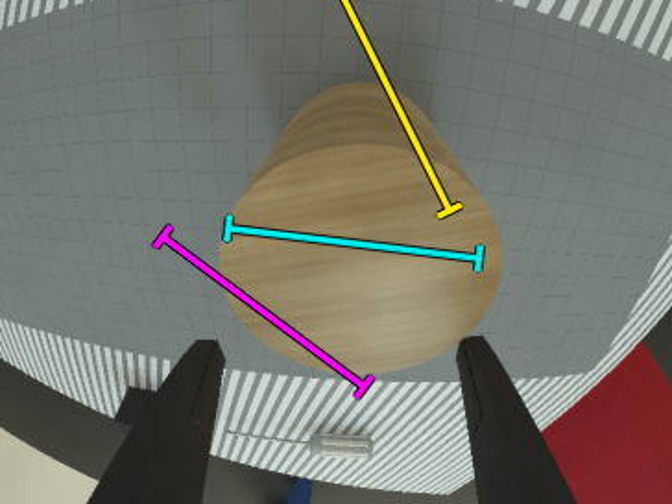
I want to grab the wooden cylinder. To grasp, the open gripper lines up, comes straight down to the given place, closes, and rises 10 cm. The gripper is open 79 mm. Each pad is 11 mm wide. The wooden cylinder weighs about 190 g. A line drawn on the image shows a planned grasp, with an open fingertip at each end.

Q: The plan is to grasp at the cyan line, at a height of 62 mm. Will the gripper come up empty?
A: No
